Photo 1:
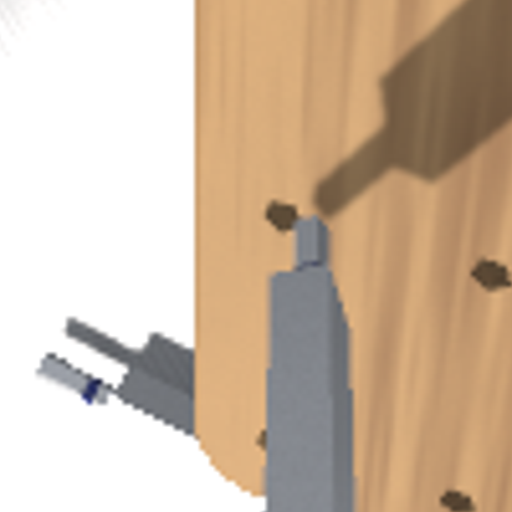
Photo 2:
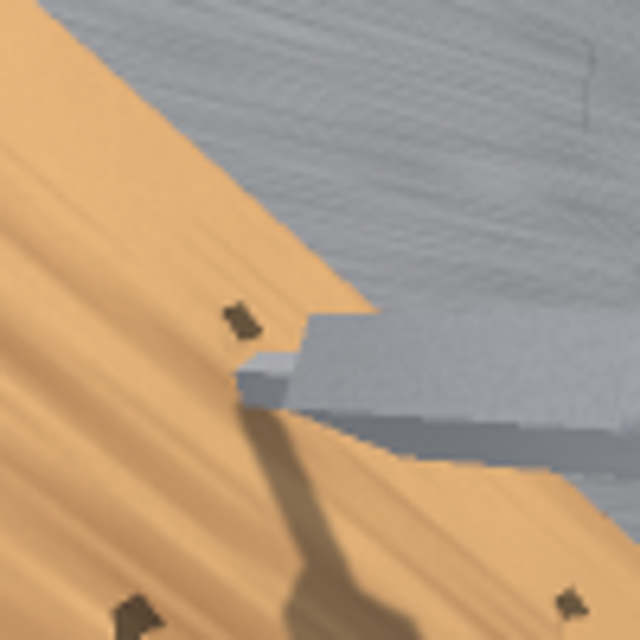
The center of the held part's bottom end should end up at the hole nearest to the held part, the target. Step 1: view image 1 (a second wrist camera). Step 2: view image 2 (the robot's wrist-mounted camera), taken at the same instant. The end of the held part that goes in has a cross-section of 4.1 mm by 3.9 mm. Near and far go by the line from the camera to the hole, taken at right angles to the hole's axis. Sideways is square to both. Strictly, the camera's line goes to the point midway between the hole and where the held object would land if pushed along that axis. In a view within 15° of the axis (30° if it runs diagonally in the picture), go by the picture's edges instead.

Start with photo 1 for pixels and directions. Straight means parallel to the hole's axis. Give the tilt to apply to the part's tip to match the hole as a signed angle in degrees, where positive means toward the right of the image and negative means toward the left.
+19°
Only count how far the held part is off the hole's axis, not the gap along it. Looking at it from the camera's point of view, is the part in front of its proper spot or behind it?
front
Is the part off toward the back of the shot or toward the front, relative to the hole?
Toward the front
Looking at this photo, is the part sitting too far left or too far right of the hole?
It's sitting too far right.
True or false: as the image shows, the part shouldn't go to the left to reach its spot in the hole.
False
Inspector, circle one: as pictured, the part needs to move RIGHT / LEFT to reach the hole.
Left
